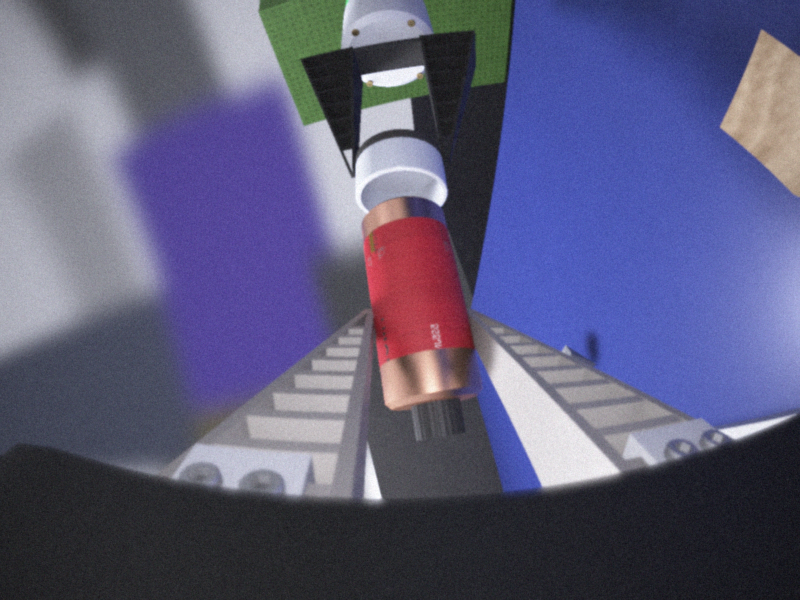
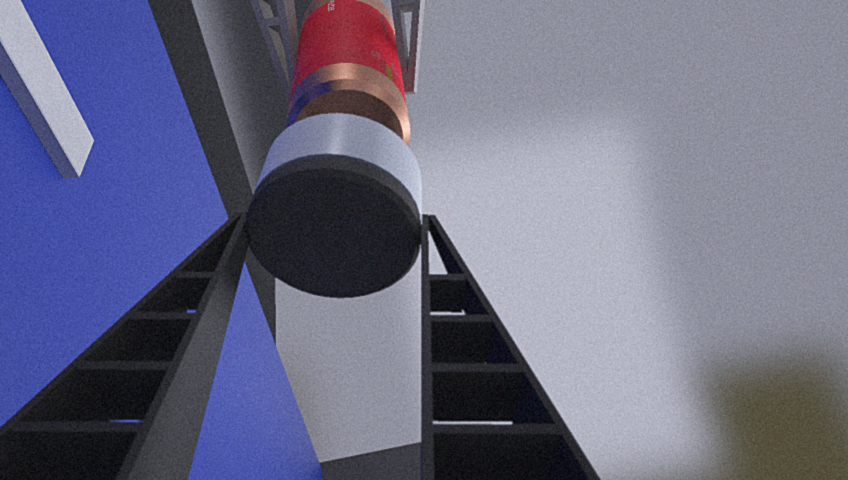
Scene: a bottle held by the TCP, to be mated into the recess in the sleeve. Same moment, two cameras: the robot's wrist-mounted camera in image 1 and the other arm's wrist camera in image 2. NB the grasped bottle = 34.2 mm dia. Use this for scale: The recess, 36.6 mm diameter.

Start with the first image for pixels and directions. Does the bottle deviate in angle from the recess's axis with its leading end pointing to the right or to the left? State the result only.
left
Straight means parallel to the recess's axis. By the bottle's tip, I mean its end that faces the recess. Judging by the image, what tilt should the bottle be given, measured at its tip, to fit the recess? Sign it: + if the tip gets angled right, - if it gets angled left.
6°
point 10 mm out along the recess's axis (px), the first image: [403, 215]
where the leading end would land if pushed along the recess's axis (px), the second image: [343, 169]
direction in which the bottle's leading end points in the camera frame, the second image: [0.10, 0.67, -0.74]
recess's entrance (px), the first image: [401, 197]
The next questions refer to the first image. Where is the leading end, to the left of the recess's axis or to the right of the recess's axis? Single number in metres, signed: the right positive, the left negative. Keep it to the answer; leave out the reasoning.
-0.001
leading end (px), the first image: [402, 218]
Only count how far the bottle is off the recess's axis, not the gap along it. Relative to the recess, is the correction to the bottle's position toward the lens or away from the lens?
Away from the lens
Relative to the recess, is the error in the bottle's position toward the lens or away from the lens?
Toward the lens
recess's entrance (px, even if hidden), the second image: [343, 181]
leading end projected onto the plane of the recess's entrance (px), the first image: [400, 192]
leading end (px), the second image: [348, 139]
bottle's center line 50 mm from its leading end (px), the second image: [348, 61]
